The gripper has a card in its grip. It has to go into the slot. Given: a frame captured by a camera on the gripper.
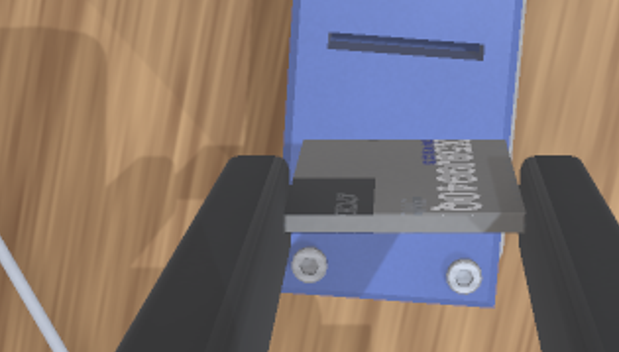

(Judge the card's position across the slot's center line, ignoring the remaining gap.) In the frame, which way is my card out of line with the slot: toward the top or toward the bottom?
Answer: bottom

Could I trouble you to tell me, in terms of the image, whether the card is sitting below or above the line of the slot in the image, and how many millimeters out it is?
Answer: Below, 5.4 mm

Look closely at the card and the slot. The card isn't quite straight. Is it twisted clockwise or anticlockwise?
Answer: anticlockwise

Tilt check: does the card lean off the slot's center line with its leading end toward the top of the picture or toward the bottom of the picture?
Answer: up

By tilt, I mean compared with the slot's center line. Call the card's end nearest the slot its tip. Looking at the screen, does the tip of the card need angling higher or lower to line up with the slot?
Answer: Lower

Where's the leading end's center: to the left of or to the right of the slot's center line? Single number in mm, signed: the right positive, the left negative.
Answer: -0.7

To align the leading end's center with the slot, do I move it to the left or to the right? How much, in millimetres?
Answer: right, 0.7 mm

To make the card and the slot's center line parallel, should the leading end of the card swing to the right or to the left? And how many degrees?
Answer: 0°

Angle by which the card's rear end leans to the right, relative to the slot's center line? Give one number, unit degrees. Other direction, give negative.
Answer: 0

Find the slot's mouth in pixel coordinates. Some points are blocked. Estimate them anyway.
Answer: [406, 46]

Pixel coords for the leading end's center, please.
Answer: [404, 148]

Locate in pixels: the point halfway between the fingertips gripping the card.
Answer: [404, 203]

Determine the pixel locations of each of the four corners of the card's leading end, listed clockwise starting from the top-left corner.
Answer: [303, 139], [505, 139], [505, 156], [303, 156]

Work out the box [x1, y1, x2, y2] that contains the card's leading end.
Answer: [303, 139, 505, 156]

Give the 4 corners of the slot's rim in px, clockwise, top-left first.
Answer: [328, 32], [484, 44], [483, 61], [327, 48]

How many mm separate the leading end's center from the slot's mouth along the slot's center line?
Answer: Hard to tell when looking along the axis: roughly 42 to 67 mm. A side view would settle it.

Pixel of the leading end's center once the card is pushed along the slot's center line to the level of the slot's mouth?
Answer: [401, 80]

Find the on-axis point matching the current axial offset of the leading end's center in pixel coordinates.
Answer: [410, 102]
